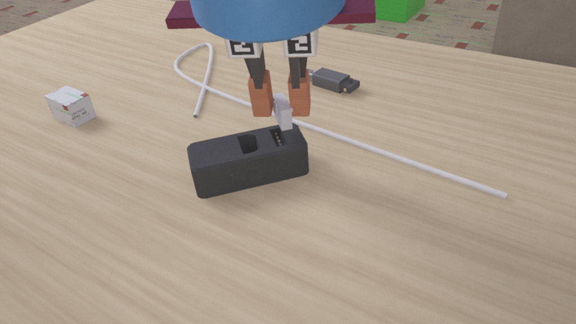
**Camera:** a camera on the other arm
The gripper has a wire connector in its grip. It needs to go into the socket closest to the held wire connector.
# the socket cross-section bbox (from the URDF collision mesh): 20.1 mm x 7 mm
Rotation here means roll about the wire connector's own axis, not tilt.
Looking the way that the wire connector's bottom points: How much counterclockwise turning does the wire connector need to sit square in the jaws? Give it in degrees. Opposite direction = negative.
-22.9

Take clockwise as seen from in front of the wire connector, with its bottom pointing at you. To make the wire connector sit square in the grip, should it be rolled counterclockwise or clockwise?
counterclockwise

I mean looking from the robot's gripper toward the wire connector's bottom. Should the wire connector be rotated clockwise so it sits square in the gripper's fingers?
yes

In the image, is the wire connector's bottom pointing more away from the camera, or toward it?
away
